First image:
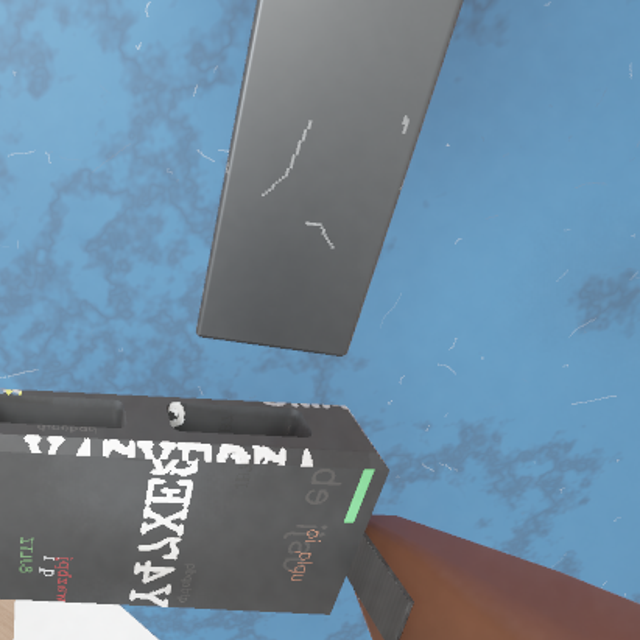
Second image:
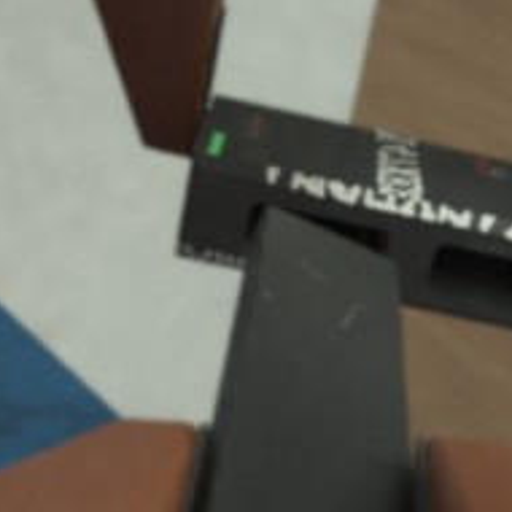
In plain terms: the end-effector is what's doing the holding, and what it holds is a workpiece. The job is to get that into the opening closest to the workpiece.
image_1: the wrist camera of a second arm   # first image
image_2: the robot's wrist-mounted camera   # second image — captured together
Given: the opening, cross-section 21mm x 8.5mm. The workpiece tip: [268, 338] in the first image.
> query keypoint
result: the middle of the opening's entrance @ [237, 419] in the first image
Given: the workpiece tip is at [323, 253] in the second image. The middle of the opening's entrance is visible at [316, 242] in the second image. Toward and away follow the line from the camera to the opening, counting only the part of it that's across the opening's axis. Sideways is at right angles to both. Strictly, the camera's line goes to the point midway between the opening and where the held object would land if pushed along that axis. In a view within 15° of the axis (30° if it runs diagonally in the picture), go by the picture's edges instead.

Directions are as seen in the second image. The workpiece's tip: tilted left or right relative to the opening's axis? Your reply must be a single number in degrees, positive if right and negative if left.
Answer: 0.0
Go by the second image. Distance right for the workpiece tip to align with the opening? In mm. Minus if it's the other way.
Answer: -1.0
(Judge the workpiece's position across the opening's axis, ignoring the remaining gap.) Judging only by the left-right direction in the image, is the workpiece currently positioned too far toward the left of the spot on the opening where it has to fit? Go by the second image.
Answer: No
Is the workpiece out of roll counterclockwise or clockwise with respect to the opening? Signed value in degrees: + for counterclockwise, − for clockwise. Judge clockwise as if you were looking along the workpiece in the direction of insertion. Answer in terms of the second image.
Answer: -12.7
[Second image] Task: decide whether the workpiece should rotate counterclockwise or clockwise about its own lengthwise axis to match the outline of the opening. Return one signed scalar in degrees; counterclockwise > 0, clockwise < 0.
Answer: 12.7
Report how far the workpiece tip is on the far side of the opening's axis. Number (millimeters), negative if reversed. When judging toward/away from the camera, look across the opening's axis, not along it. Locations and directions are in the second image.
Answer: -5.0
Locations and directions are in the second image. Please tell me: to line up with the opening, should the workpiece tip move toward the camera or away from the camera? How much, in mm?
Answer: Away, 5.0 mm
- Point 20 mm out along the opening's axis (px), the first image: [268, 292]
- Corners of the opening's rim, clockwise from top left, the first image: [165, 402], [298, 408], [315, 438], [172, 431]
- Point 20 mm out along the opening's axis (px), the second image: [312, 300]
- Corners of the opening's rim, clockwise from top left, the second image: [251, 200], [393, 231], [379, 283], [240, 253]
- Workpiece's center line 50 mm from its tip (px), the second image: [310, 457]
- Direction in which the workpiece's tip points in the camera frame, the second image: [0.02, -0.46, 0.89]
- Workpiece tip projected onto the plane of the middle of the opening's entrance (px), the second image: [325, 210]
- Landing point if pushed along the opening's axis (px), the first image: [243, 437]
